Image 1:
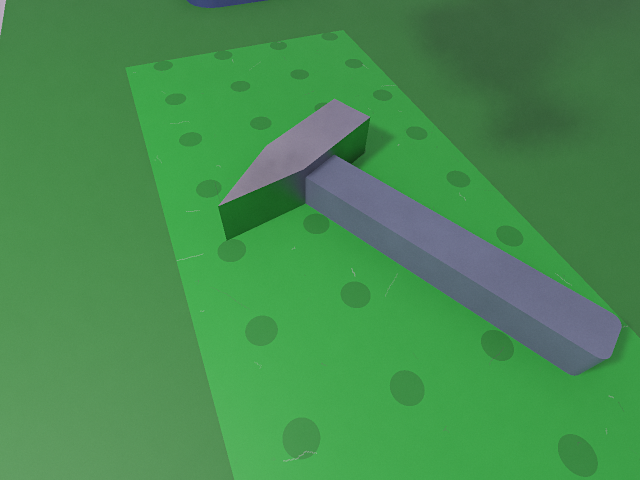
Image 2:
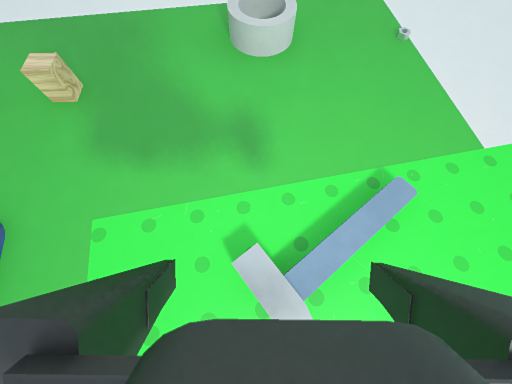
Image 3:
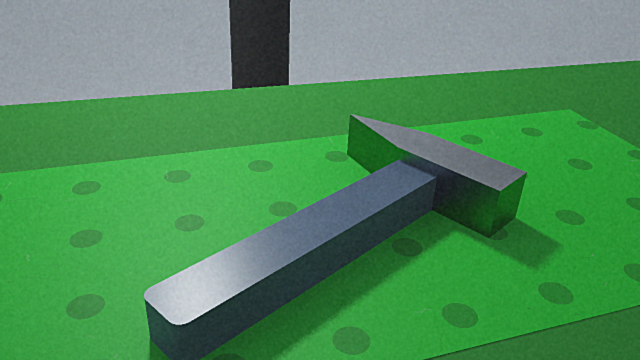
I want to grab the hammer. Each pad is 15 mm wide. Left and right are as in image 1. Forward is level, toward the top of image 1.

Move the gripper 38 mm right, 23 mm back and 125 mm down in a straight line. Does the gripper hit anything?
Yes
